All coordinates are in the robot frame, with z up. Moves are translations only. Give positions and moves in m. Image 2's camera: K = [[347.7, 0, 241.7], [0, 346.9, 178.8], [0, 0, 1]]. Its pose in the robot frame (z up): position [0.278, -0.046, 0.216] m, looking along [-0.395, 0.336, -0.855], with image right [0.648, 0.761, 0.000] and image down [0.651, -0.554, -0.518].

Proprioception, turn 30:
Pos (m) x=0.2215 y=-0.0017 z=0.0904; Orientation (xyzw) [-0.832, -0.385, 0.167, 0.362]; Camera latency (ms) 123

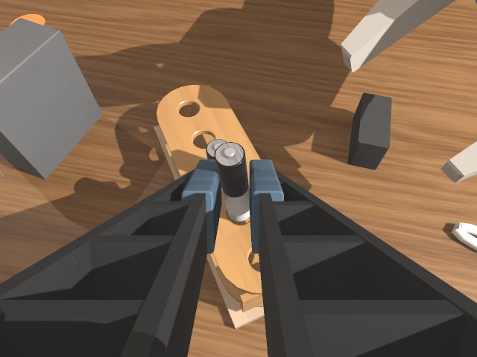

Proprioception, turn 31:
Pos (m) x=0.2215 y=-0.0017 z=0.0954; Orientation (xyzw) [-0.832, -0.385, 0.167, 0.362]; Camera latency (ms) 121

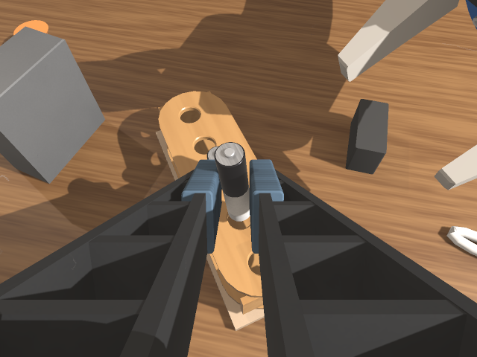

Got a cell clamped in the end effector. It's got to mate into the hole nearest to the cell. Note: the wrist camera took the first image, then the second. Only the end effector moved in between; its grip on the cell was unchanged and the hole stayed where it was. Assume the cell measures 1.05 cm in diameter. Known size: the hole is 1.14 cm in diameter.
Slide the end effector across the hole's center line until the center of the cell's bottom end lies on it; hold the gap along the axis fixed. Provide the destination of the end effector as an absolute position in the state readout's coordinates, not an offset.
x=0.2215 y=-0.0017 z=0.0954
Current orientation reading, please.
[-0.832, -0.385, 0.167, 0.362]
